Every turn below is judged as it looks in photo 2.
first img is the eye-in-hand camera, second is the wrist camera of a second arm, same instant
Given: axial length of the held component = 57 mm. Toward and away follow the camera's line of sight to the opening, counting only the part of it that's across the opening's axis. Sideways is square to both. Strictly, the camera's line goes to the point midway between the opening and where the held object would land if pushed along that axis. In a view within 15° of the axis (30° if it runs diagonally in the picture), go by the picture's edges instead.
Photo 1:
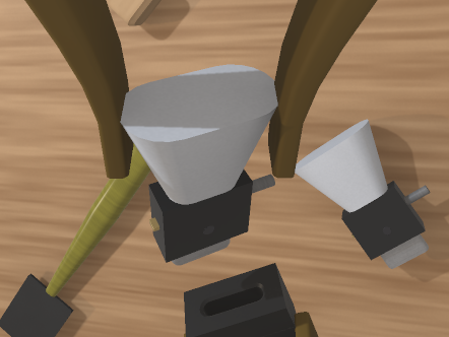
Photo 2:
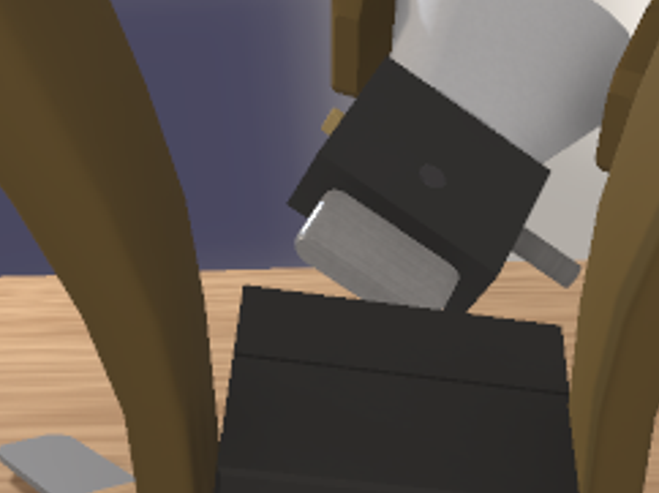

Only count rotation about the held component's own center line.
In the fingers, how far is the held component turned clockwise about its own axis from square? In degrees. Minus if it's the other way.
24.0
